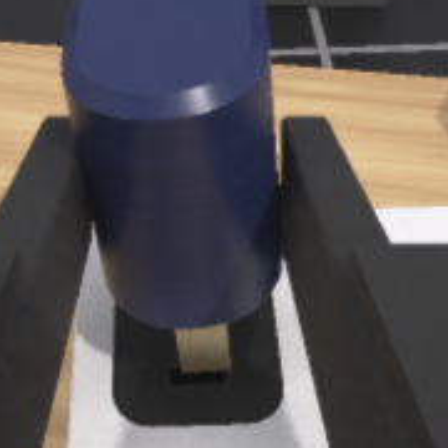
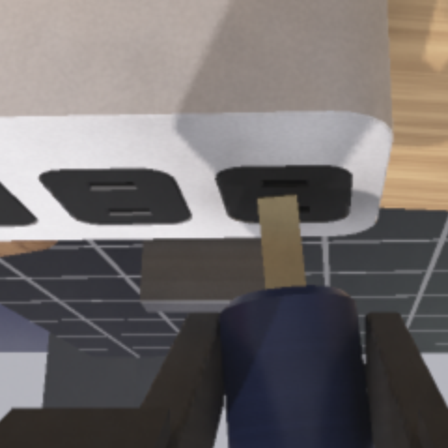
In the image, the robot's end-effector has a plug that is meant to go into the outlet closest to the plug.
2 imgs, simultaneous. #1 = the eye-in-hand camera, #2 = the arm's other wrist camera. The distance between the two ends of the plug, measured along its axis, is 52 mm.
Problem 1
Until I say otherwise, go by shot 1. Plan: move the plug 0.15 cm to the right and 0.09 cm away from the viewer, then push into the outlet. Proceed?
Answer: Not yet. That move goes the wrong way. Swing the plug's back end 5 degrees to the right, pivoting on its tip. Shift the plug 0.15 cm to the left and 0.09 cm away from the viewer. Then slide it straight in.
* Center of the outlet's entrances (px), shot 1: [195, 333]
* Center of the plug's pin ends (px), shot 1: [206, 326]
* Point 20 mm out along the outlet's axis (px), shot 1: [195, 232]
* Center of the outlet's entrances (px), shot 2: [286, 197]
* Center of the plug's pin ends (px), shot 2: [277, 210]
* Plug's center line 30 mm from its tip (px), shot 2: [295, 388]
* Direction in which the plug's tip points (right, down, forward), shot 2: [-0.10, -0.94, 0.32]
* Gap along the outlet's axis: 0.26 cm
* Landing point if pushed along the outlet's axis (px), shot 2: [277, 195]
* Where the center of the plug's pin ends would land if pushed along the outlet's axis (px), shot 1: [206, 339]
